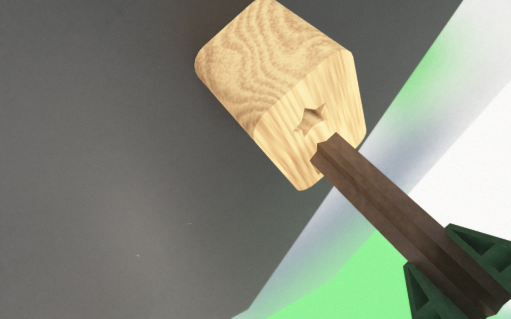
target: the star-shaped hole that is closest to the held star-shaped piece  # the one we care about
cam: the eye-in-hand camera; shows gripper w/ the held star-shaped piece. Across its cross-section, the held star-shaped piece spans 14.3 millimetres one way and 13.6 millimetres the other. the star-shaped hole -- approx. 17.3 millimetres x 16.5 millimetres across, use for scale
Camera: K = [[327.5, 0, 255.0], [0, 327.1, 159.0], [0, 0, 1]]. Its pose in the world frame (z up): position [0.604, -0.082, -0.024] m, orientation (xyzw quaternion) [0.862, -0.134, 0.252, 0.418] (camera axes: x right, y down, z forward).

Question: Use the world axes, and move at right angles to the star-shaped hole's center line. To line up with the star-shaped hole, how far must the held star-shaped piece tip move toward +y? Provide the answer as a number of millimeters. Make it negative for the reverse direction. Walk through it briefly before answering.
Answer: Move toward the bottom of the picture ≈ -3.8 mm, along [-0.82, -0.57, 0.00]
Move further from the camera ≈ -2.3 mm, along [0.57, -0.82, 0.00]
y: -3.8 × -0.57 + -2.3 × -0.82 = 4.1 mm
Final answer: 4.1

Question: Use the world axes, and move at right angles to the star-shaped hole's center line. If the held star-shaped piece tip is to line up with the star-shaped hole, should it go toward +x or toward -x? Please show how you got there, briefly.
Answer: Move toward the bottom of the picture ≈ -3.8 mm, along [-0.82, -0.57, 0.00]
Move further from the camera ≈ -2.3 mm, along [0.57, -0.82, 0.00]
x: -3.8 × -0.82 + -2.3 × 0.57 = 1.8 mm
Final answer: +x

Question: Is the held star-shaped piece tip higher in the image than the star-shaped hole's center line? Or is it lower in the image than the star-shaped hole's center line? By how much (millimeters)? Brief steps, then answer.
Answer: Tip at [324, 147], star-shaped hole at [311, 121]
Gap along the axis ≈ 10.6 mm
Pushed straight in, it lands at [306, 130]
Its miss has a component of 9.9 px toward the bottom of the picture
Scale that way ≈ 2.65 px/mm
Offset = 9.9 / 2.65 = 3.7 mm
Final answer: 3.7 mm lower

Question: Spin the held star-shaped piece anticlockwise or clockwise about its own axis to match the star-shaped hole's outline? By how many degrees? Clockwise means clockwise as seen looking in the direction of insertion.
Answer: 14° clockwise

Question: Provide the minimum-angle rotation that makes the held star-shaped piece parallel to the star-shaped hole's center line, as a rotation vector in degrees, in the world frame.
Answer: [0, 0, 0]

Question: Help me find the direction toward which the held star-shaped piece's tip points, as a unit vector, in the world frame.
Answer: [-0.01, 0.00, -1.00]

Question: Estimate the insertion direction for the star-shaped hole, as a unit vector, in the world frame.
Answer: [0.00, 0.00, -1.00]

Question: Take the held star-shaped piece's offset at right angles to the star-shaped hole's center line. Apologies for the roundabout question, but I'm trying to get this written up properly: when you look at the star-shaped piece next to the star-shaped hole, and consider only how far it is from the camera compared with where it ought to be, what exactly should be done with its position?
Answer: Move it closer to the camera

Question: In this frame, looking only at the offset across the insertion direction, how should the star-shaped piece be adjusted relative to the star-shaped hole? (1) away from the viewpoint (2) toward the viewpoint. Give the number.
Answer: 2

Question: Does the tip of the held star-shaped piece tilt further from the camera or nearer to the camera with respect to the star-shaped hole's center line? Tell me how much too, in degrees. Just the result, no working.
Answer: 0°

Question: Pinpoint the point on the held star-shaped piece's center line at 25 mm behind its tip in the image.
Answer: [374, 195]

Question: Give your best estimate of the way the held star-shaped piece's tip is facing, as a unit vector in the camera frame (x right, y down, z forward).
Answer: [-0.55, -0.65, 0.52]

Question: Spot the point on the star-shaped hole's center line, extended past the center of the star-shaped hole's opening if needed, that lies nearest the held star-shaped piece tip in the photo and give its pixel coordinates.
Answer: [330, 138]

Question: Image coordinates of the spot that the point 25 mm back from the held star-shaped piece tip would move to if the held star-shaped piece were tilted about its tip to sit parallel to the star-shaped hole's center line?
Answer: [374, 195]
